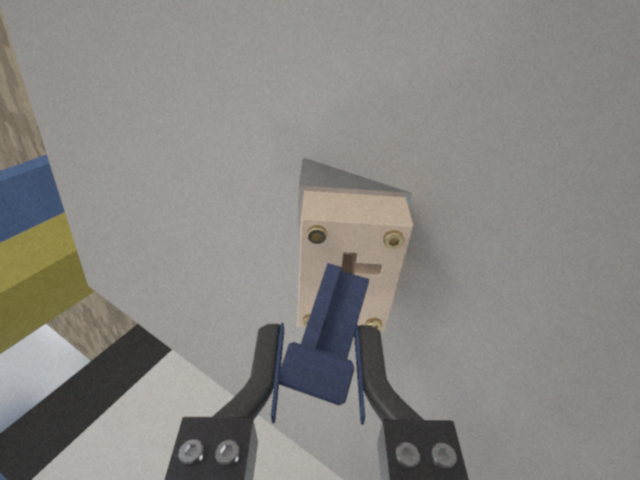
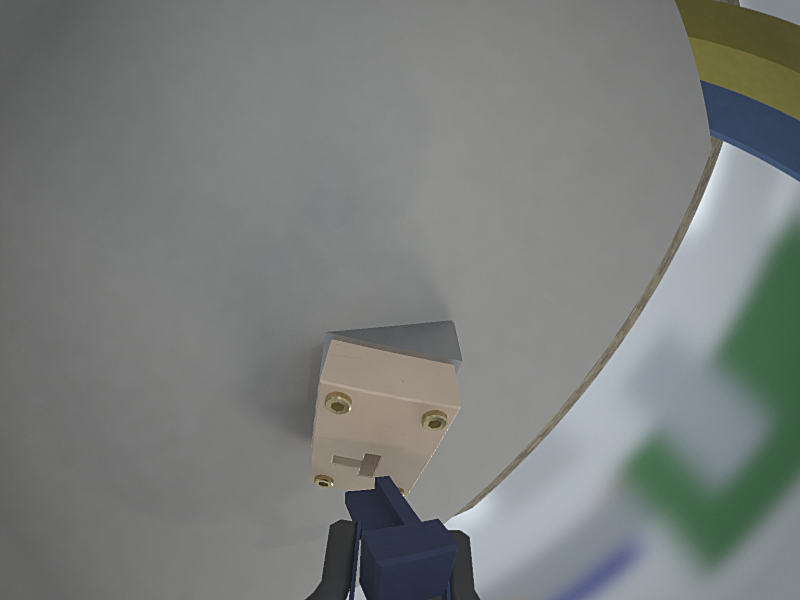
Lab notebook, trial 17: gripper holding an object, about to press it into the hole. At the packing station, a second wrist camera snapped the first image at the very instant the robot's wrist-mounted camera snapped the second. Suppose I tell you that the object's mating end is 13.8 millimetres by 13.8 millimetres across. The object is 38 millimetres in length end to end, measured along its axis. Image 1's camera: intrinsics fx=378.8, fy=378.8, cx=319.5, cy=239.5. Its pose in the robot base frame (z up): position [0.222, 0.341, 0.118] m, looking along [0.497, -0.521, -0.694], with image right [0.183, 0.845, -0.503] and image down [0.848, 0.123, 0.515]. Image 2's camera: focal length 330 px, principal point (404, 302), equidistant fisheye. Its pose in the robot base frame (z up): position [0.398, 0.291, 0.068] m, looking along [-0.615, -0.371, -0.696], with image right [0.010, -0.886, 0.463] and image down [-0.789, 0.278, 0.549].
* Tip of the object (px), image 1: (348, 275)
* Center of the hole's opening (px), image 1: (361, 269)
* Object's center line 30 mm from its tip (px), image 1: (320, 366)
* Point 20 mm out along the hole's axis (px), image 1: (365, 313)
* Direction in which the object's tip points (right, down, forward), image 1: [0.31, -0.89, 0.34]
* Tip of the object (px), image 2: (366, 495)
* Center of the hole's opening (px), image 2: (354, 463)
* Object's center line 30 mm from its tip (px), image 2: (402, 559)
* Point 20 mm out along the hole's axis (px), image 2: (348, 520)
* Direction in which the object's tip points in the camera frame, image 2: [-0.37, -0.05, 0.93]
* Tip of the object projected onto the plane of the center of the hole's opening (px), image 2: (368, 473)
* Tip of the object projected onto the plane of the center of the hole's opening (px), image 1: (348, 258)
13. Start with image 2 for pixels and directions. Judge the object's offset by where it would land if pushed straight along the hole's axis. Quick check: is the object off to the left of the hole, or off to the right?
It's off to the right.
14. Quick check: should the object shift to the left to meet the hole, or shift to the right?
It should shift to the left.
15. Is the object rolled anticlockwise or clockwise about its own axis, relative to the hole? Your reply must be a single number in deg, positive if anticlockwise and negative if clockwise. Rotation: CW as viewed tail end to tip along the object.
4
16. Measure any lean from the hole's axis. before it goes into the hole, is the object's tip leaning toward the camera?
no
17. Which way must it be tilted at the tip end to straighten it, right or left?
right
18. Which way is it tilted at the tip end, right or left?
left
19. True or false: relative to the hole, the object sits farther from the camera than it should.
True
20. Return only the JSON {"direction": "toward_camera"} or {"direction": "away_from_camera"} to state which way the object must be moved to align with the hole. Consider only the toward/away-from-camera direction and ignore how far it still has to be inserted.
{"direction": "toward_camera"}
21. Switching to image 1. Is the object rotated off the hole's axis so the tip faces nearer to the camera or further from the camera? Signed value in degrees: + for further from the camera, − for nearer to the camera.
-29
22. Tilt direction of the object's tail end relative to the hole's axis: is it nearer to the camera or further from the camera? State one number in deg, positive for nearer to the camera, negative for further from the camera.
-29
